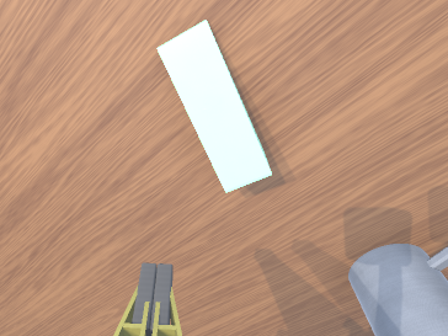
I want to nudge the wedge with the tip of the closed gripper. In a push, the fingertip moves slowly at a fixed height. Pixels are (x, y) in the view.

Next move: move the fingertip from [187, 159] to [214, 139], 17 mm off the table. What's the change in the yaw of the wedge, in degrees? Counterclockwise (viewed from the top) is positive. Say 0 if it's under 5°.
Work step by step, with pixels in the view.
In the view, it goes mostly right.
The center of mass is at [225, 127].
The push's line passes through the center of mass.
Pushing right, through the center of mass, slides it with almost no turn.
Answer: 0
